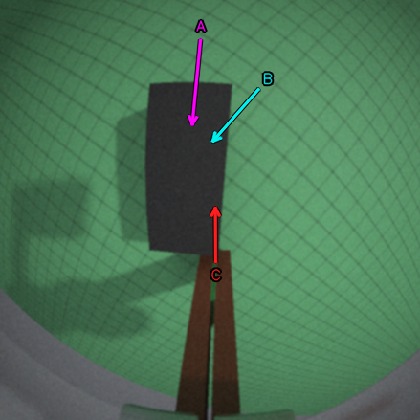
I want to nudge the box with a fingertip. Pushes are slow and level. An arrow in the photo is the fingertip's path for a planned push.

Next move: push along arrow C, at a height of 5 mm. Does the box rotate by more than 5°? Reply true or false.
true
